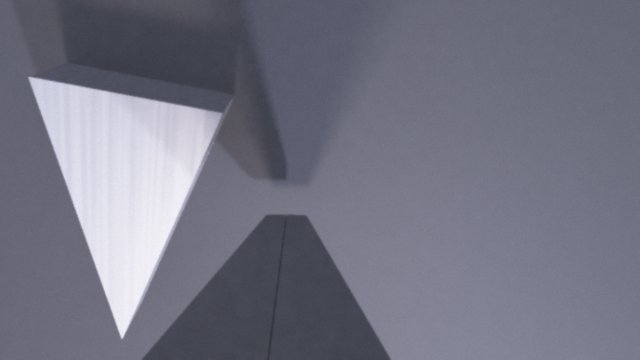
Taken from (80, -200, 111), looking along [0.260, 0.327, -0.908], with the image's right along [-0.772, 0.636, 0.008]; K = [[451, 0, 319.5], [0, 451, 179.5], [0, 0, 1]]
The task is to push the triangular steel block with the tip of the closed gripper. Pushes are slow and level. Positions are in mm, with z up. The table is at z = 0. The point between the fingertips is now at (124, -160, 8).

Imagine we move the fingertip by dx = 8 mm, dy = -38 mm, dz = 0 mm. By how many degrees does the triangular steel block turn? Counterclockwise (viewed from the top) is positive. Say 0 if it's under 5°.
32

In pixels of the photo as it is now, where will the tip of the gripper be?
(156, 134)

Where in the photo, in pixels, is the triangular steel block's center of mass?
(137, 176)
